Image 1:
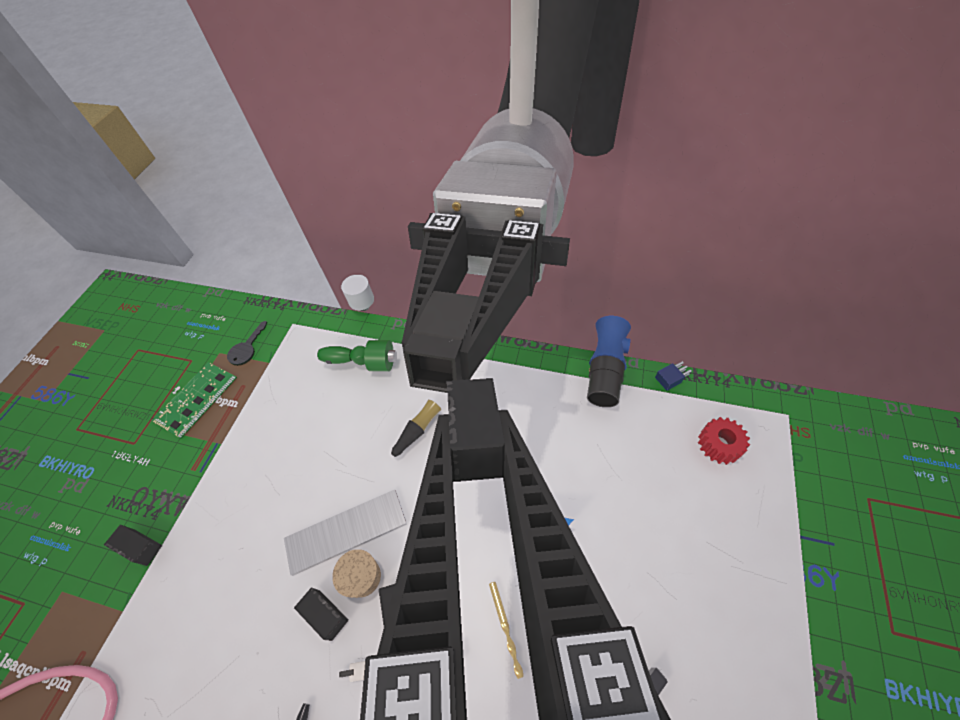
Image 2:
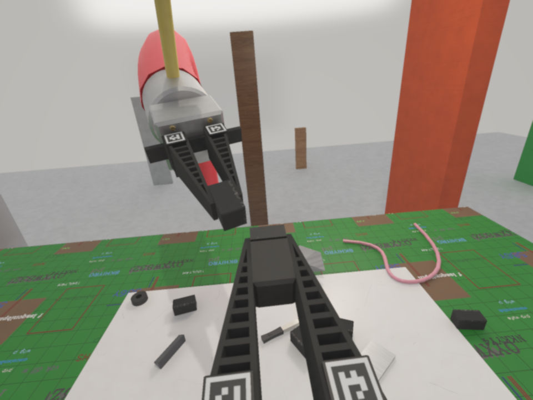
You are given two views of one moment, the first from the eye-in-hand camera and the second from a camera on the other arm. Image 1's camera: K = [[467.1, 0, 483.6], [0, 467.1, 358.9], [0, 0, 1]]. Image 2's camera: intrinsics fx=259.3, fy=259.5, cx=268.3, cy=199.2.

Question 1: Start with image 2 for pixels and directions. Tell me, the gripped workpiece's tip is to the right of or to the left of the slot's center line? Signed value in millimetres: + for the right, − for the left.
-20.5
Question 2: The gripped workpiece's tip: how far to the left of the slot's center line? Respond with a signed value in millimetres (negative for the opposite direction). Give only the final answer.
20.5
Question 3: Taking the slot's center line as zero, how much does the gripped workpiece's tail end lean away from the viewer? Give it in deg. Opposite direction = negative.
-7.0
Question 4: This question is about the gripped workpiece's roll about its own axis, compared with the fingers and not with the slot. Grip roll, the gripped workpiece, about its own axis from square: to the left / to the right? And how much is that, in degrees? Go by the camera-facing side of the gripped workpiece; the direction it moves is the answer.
0.0 degrees
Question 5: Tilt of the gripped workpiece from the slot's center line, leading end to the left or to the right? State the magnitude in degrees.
right, 19.2 degrees
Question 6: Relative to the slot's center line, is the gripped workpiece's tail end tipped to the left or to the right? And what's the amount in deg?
left, 19.2 degrees
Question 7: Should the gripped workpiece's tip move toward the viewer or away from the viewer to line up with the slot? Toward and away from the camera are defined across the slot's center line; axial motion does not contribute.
away
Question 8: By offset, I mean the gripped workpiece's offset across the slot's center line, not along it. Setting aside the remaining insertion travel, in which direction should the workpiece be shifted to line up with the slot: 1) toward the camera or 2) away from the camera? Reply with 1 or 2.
2
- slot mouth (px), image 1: [431, 373]
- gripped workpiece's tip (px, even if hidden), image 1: [470, 395]
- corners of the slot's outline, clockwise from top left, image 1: [408, 355], [450, 361], [453, 391], [413, 384]
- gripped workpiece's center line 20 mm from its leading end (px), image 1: [474, 435]
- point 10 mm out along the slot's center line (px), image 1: [423, 391]
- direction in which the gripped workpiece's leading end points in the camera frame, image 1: [-0.10, -0.61, 0.79]
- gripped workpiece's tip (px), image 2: [234, 219]
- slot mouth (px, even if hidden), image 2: [267, 238]
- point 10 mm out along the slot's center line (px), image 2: [266, 228]
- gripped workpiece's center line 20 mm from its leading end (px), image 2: [225, 201]
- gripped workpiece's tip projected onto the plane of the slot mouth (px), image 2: [234, 233]
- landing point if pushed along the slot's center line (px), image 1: [479, 369]
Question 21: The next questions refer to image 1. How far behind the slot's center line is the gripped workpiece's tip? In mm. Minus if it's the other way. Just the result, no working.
-12.7
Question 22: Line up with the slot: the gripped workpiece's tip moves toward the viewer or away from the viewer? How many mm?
away, 12.7 mm
